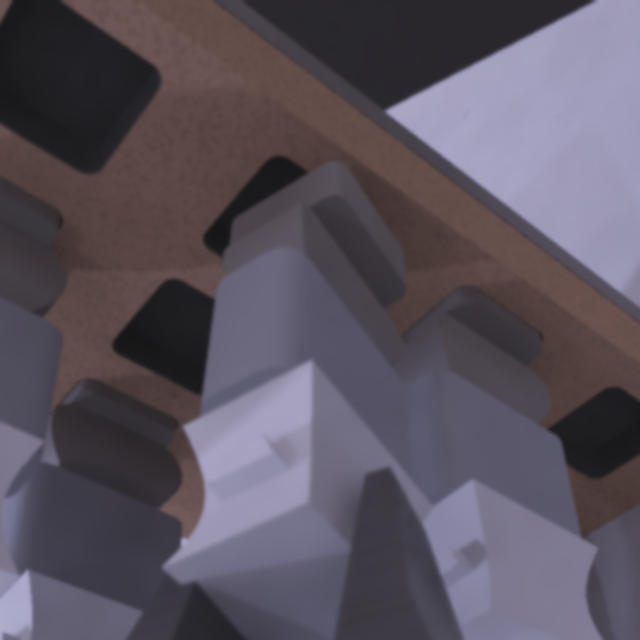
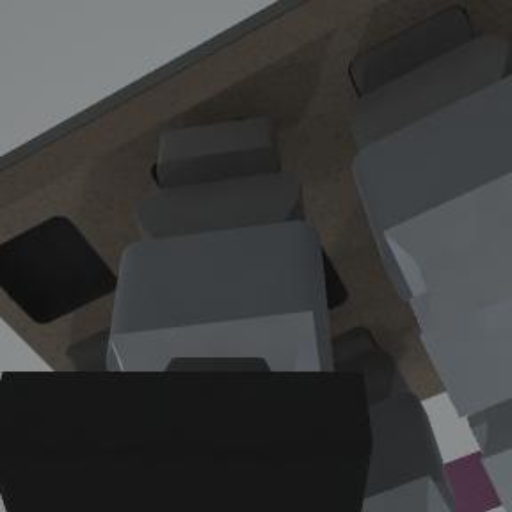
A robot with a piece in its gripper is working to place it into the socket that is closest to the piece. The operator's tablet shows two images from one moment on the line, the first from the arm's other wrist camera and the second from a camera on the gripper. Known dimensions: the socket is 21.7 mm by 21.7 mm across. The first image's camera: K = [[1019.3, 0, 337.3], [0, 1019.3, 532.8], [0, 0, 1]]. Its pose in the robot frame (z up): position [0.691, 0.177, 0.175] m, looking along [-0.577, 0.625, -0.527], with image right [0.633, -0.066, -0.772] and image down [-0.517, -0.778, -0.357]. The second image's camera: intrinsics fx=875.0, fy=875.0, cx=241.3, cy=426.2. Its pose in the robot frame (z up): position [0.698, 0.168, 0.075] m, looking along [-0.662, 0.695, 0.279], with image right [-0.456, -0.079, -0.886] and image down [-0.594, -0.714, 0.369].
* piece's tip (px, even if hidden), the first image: (318, 237)
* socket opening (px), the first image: (289, 233)
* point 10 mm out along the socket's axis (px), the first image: (289, 272)
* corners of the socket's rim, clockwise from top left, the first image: (276, 151), (381, 224), (301, 303), (198, 242)
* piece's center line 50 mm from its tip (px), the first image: (314, 447)
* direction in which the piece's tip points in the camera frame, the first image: [0.00, -0.74, 0.67]
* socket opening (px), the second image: (223, 185)
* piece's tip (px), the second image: (225, 172)
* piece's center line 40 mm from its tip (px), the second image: (222, 309)
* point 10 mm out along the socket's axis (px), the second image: (228, 214)
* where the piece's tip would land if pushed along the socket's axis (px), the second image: (223, 161)
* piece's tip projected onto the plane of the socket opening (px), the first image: (318, 222)

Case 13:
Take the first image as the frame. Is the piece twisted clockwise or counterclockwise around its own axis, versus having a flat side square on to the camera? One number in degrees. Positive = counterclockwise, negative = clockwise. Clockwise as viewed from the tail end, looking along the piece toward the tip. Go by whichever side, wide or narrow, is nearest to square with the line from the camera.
+35

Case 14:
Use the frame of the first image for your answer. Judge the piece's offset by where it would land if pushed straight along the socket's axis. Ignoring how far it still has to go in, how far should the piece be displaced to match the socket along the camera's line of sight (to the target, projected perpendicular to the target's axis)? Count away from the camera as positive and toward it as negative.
+2.1 mm

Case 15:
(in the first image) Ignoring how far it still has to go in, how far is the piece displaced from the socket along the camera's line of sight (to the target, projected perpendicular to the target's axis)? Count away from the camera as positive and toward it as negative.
-2.1 mm

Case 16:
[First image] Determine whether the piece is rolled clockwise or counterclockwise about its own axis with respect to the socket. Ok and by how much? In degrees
clockwise, 18°

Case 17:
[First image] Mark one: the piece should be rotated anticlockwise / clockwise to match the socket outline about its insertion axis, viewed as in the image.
anticlockwise

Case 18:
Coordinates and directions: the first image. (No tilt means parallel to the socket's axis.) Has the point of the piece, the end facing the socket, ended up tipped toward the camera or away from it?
Away from it

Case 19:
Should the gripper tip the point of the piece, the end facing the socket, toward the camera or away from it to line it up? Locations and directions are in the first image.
Toward the camera

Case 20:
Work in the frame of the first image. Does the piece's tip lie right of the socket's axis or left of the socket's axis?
right

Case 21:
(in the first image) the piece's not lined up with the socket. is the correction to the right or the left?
to the left

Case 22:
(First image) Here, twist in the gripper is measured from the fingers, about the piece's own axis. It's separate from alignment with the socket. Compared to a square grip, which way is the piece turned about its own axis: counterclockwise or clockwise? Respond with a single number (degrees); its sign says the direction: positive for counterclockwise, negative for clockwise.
+9

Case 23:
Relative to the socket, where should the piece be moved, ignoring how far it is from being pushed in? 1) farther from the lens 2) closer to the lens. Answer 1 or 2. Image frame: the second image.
1

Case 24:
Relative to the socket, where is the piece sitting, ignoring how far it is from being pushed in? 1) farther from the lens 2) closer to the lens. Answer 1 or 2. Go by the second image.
2

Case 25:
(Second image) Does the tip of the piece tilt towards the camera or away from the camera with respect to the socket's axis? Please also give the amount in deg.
away, 2°
